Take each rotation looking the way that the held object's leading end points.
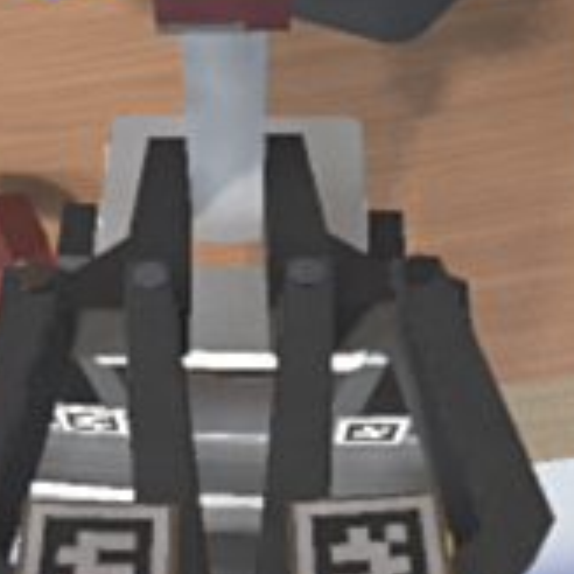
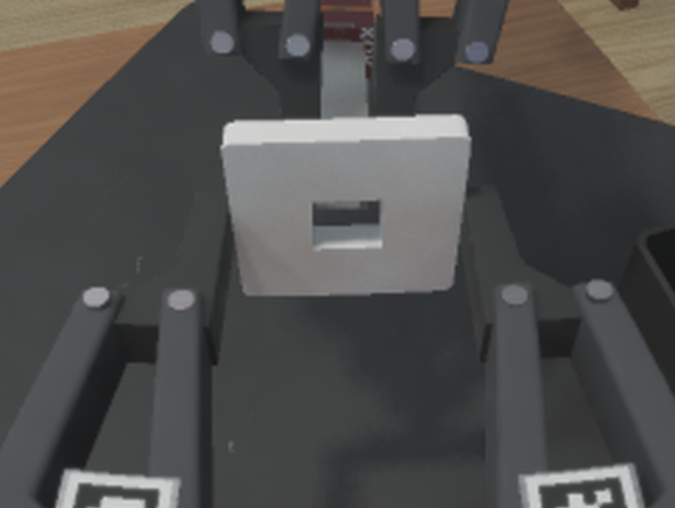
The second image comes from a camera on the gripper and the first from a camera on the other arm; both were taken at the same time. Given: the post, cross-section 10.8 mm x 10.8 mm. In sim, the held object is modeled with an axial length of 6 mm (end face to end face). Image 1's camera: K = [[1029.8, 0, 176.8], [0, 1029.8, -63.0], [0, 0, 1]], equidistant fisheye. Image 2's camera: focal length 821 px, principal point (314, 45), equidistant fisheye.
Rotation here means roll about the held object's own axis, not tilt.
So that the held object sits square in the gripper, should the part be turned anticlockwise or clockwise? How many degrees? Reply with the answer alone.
0.1° anticlockwise
